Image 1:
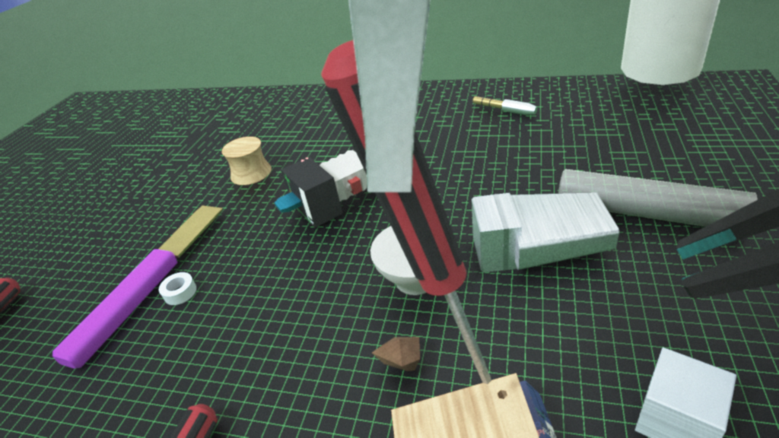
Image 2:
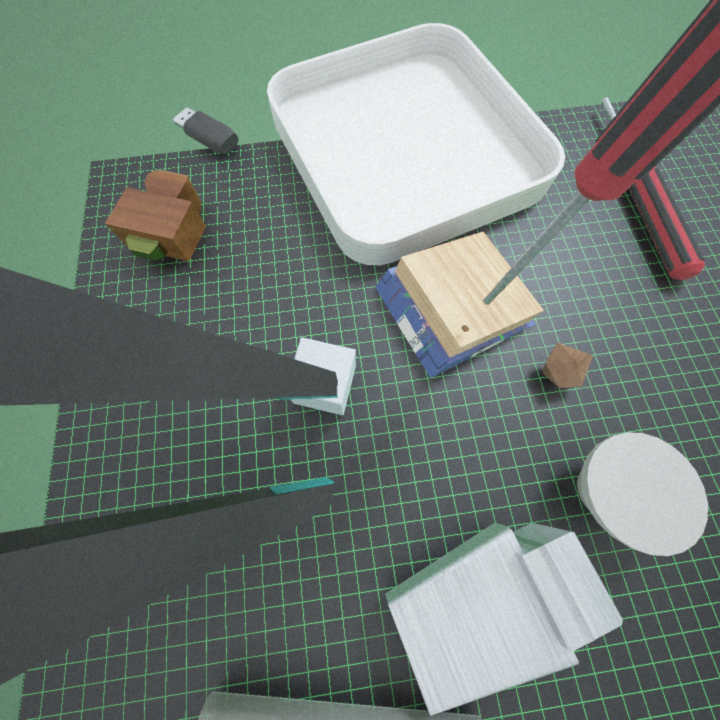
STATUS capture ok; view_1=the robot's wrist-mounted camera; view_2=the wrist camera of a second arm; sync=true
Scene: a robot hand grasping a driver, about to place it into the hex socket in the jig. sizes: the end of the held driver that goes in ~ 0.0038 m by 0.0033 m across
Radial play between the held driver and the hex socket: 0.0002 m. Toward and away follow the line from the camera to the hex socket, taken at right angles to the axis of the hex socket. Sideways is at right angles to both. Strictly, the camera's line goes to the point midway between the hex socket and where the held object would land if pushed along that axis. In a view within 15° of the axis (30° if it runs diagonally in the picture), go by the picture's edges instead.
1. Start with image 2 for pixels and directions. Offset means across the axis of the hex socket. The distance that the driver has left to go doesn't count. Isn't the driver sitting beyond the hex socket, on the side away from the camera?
Yes

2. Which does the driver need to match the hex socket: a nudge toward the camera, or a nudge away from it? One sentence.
It needs a nudge toward the camera.

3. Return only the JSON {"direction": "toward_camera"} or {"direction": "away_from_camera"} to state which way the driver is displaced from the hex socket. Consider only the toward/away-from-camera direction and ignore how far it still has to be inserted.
{"direction": "away_from_camera"}
